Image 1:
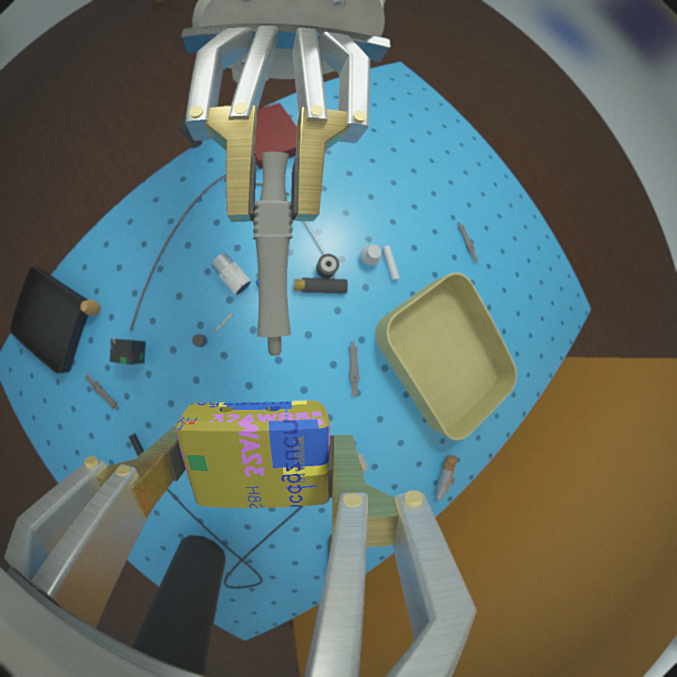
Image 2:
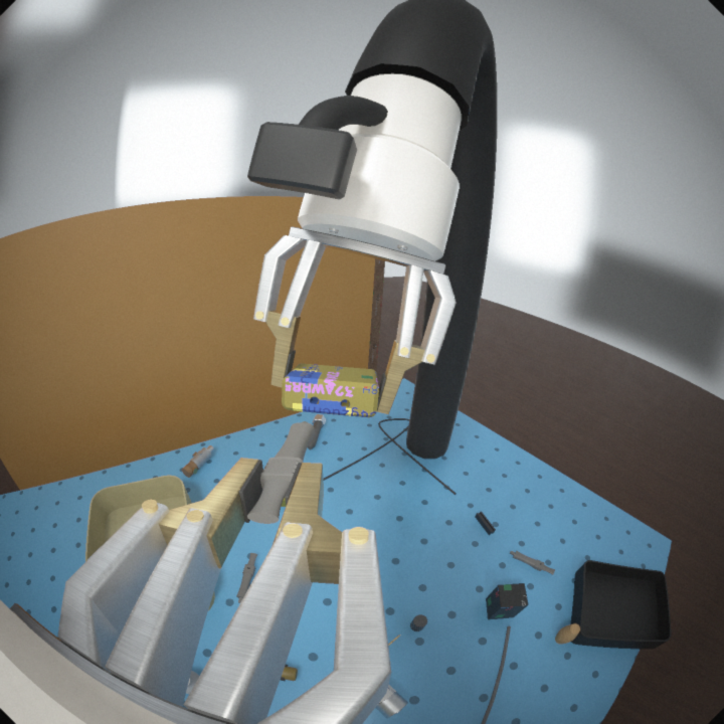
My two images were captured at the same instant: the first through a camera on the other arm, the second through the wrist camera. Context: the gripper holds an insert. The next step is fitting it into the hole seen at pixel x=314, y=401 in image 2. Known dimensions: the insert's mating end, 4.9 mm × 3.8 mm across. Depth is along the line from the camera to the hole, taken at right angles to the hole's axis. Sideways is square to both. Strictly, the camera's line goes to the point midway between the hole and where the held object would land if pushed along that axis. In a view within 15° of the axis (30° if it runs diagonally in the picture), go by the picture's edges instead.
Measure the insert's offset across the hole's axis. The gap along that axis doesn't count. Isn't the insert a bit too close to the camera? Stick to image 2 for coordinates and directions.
No
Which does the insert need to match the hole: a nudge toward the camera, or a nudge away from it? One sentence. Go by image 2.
It needs a nudge toward the camera.
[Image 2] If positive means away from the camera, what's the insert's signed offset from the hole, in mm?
+6.6 mm
